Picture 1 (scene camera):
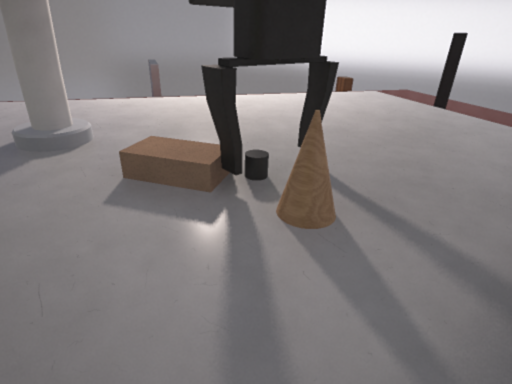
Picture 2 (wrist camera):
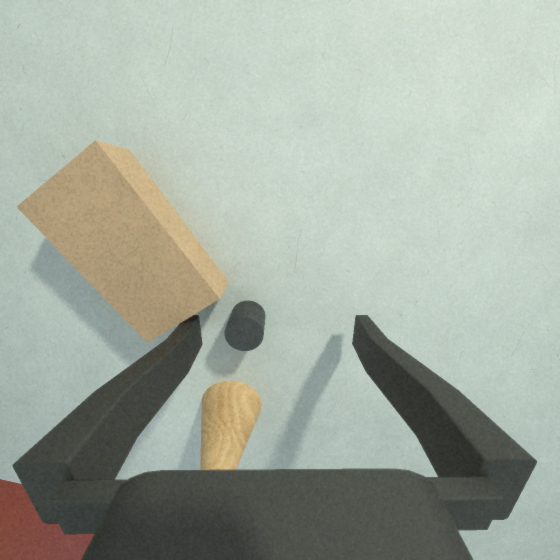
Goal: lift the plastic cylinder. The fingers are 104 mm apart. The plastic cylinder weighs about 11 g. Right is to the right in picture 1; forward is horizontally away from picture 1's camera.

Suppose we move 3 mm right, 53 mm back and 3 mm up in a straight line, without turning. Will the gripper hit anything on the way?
No.
